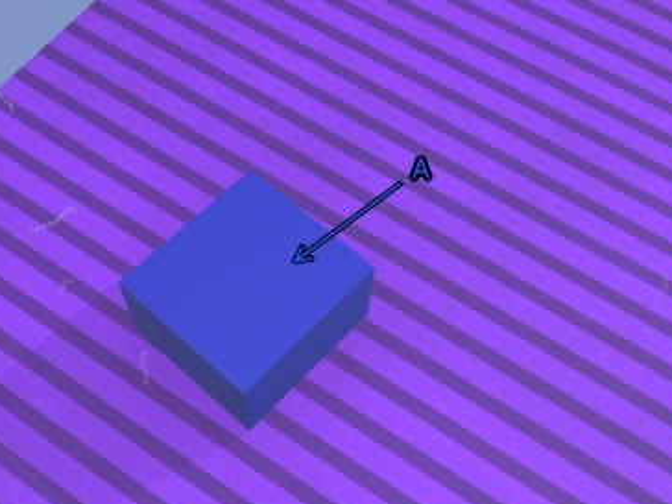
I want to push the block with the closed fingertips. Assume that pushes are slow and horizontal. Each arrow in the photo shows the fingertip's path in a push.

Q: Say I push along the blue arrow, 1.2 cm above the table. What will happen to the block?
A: It slides along with almost no turn.

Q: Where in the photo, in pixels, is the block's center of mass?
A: (249, 299)

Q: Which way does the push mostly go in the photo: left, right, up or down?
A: left

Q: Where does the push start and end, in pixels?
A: From (400, 183) to (294, 261)
